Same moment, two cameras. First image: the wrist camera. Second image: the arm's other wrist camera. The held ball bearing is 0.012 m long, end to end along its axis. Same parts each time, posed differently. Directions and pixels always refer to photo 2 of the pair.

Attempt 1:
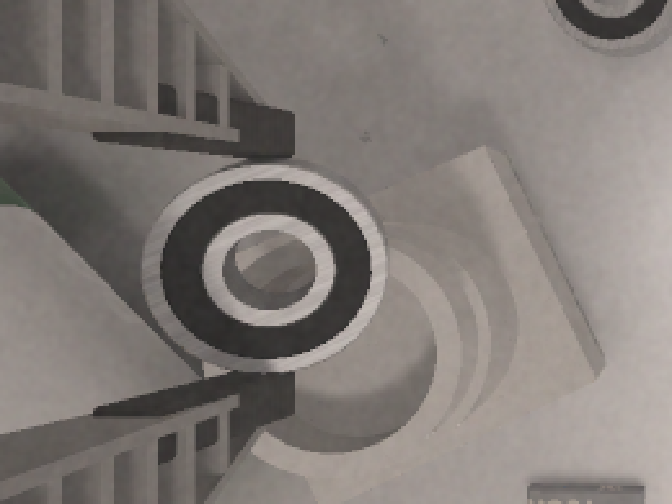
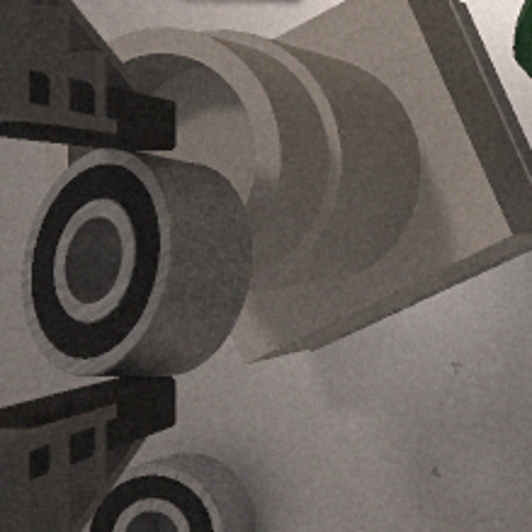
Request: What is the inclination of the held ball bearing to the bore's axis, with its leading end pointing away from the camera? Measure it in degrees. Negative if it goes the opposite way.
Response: -16.3

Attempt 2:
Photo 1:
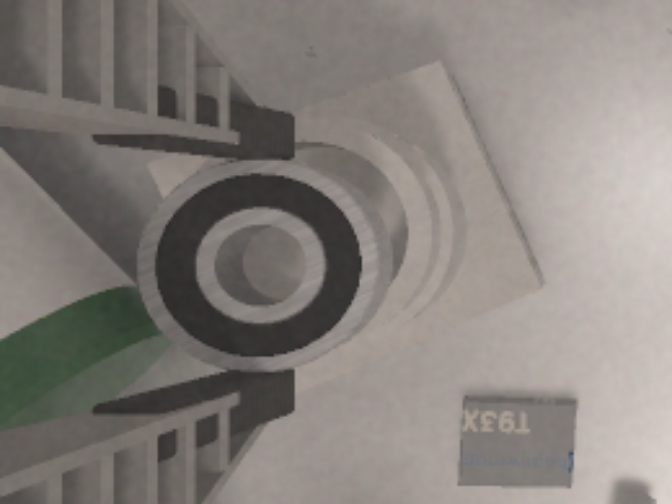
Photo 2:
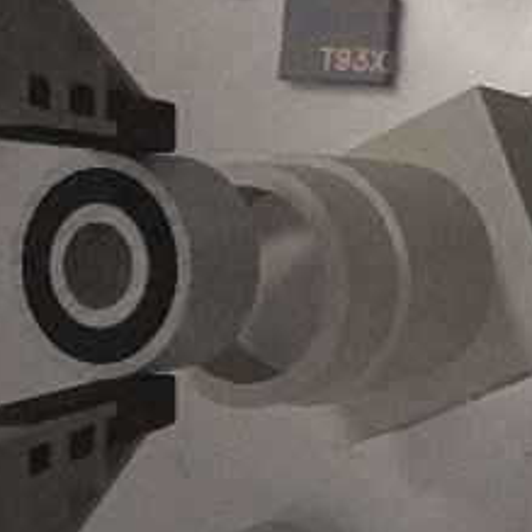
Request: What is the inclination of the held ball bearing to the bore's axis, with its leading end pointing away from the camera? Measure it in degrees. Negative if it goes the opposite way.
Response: 0.0

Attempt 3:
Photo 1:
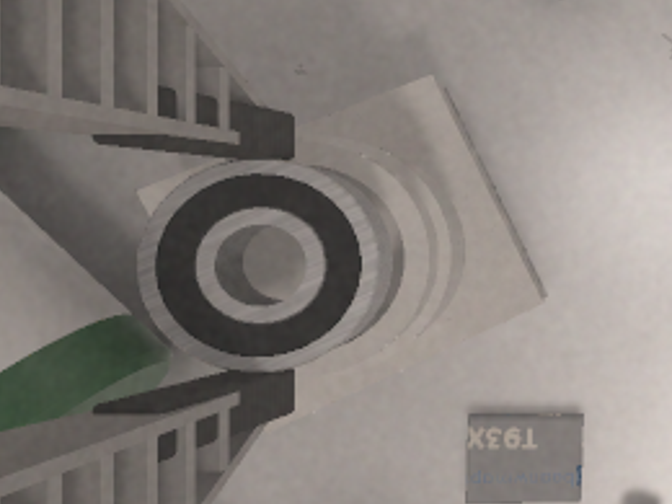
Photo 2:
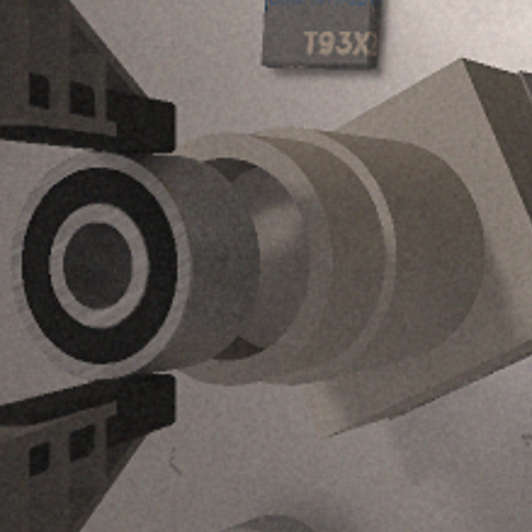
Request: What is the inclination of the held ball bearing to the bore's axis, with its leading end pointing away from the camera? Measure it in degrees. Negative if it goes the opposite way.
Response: 0.0
